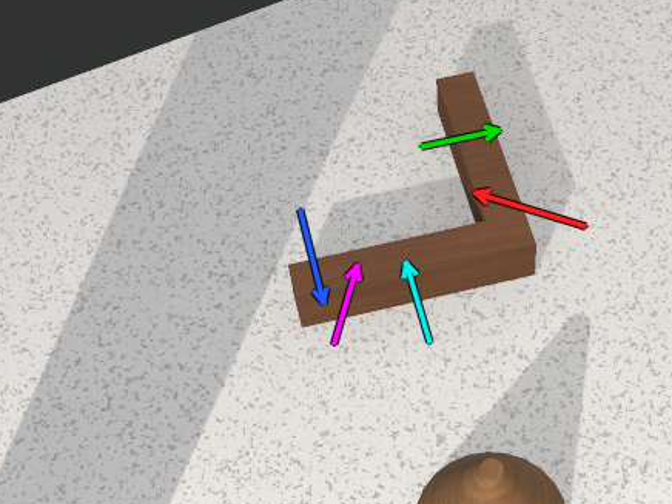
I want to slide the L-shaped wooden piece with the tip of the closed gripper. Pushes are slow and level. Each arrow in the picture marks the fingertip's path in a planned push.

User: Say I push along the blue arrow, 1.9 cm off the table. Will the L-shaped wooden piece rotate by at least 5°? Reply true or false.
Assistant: true
